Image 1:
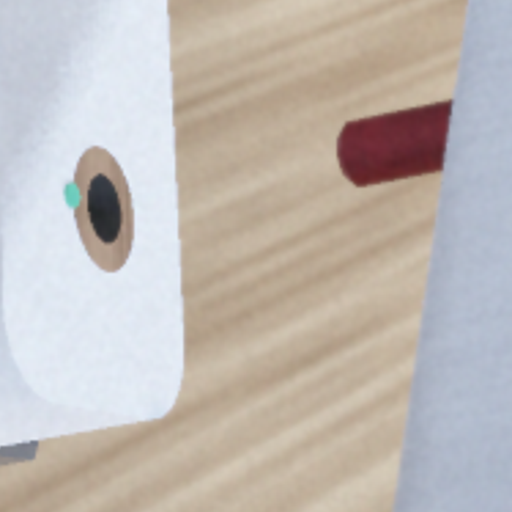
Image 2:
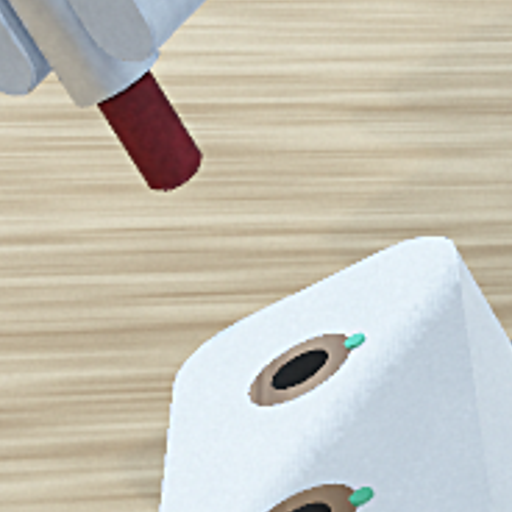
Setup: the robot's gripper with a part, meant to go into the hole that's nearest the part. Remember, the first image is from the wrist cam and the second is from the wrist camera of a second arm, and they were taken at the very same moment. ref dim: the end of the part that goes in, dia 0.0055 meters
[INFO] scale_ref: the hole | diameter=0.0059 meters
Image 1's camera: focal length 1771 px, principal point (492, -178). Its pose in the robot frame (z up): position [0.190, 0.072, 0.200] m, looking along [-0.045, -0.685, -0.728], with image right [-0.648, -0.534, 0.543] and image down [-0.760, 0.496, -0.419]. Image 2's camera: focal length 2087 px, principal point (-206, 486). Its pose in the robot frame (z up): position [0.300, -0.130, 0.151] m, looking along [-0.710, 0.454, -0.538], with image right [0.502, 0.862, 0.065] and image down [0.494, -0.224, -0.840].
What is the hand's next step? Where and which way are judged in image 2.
It's lined up and straight, so push it straight in.
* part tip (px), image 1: (345, 156)
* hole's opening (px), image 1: (104, 208)
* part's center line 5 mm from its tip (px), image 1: (401, 144)
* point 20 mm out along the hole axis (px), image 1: (320, 163)
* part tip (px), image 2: (180, 178)
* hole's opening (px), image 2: (299, 369)
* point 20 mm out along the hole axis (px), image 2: (191, 198)
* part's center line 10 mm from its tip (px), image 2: (123, 87)
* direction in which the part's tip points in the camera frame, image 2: [0.57, 0.76, 0.33]
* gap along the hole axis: 22.3 mm
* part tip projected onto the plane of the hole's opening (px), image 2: (300, 369)
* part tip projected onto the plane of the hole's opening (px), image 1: (103, 207)
